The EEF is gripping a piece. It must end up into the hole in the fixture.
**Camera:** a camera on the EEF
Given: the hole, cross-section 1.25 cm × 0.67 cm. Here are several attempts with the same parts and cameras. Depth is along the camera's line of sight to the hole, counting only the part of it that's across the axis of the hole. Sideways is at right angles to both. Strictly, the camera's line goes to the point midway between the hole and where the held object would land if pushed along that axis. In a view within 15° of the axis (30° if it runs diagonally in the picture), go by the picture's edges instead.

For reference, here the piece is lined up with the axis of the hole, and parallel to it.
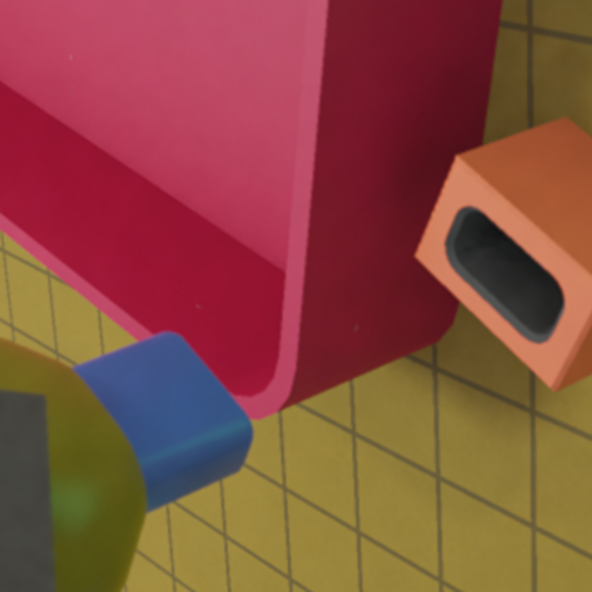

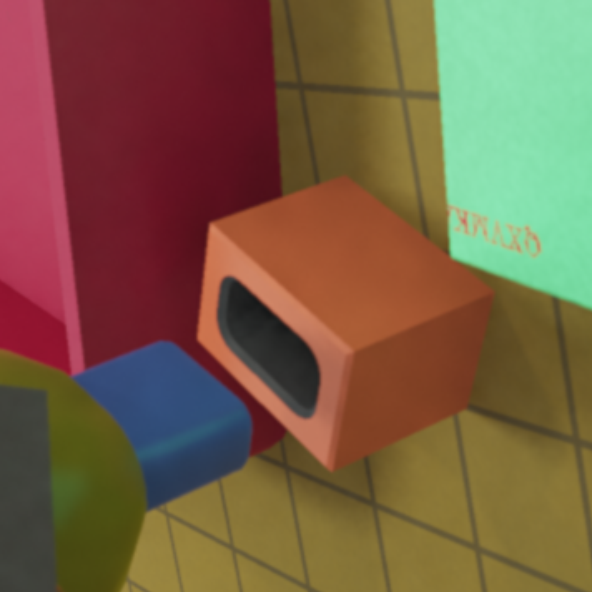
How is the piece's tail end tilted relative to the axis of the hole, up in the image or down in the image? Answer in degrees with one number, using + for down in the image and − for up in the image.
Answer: 0
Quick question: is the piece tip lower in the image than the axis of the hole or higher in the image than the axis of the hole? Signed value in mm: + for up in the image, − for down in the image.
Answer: -2
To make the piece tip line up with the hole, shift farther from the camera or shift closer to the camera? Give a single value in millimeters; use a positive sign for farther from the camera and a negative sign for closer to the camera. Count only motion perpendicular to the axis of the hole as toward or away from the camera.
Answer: 2

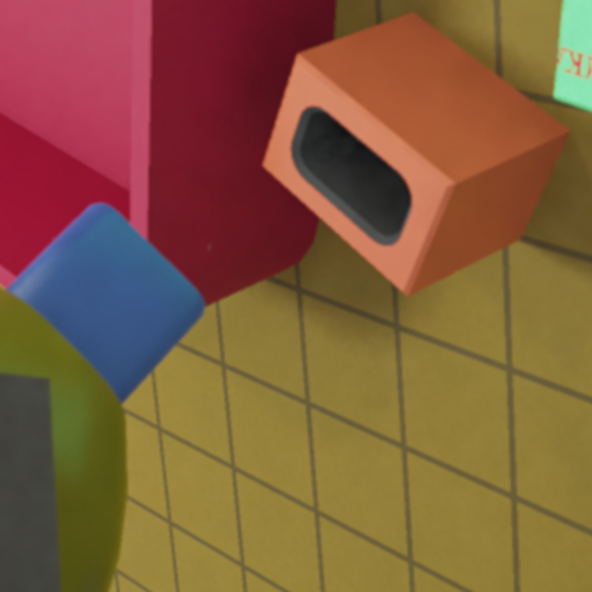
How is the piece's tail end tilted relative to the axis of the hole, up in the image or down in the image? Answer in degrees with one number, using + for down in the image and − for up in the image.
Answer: 21
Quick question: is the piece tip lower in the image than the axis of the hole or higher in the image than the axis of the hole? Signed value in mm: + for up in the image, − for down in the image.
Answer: 0
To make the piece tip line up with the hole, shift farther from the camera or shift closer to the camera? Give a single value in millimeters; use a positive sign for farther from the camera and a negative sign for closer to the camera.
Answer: 0

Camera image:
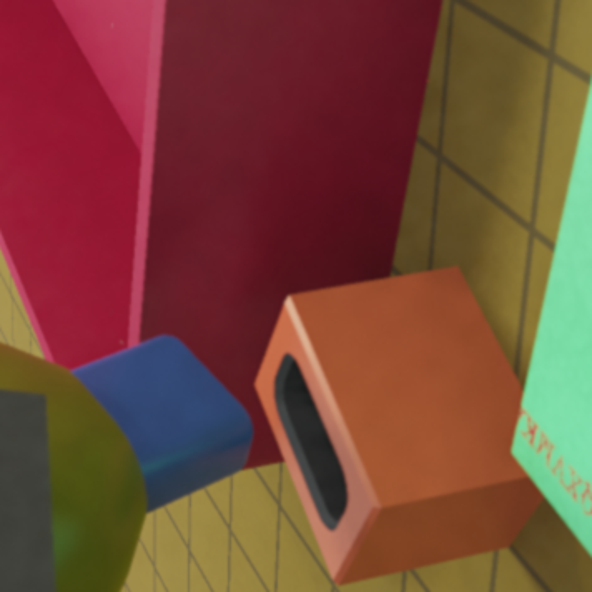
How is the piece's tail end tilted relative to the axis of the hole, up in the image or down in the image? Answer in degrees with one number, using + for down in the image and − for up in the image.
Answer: 10
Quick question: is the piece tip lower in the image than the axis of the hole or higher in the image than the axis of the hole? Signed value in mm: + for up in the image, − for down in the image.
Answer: 5
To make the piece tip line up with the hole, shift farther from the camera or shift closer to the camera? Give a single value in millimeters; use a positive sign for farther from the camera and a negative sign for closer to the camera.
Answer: -2

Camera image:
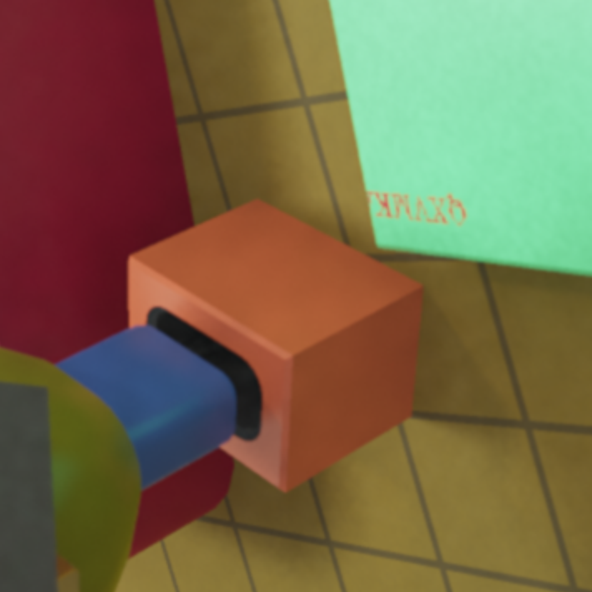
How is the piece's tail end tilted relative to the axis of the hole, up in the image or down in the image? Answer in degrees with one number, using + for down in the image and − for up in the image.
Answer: 0
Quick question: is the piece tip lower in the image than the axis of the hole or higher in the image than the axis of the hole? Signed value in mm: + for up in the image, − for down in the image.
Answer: 0
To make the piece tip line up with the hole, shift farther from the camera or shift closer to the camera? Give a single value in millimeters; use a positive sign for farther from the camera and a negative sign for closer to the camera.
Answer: 0

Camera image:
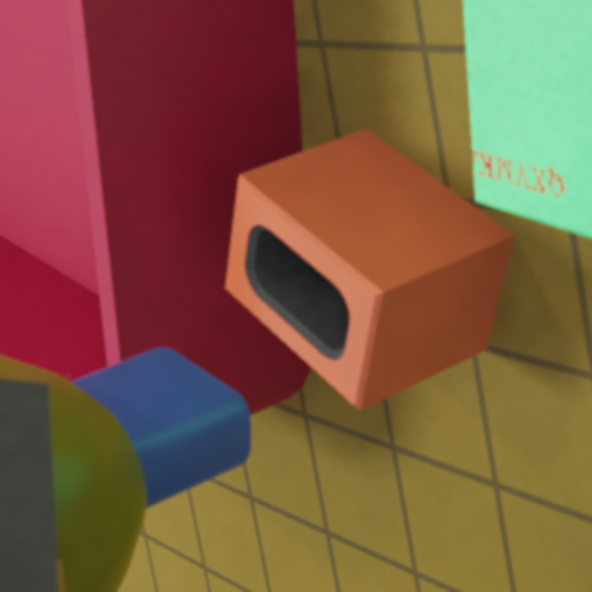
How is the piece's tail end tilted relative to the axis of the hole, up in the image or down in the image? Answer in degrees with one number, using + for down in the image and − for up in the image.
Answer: -1
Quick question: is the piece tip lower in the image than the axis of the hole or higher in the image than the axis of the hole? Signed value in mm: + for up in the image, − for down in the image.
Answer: -5
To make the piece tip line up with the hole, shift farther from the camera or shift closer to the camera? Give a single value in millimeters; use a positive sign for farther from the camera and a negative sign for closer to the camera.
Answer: 4

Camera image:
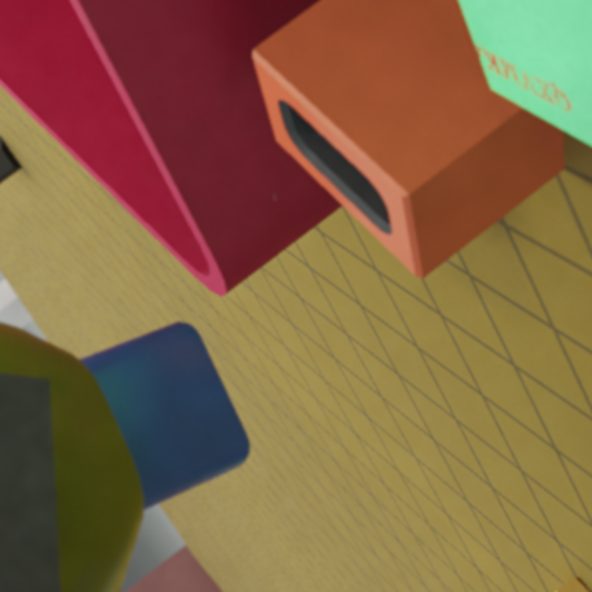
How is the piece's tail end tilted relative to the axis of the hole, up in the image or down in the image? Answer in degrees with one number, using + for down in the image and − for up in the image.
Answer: -13
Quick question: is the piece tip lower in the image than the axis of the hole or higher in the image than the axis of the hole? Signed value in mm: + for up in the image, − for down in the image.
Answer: -8
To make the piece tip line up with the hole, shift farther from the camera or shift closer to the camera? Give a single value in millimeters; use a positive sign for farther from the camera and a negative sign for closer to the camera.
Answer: -2

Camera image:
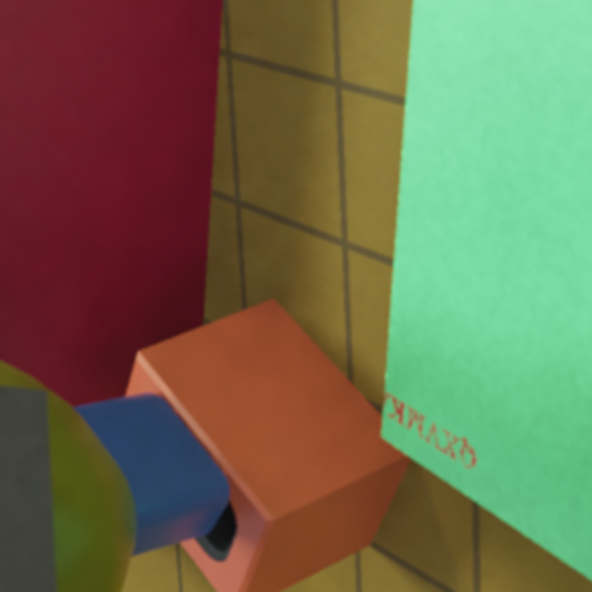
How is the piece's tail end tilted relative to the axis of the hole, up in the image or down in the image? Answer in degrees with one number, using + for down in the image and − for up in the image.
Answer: -7
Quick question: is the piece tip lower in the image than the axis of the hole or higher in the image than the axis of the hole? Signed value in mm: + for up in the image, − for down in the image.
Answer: 2
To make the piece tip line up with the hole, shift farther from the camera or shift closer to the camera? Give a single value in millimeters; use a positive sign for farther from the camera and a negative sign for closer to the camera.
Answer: 2
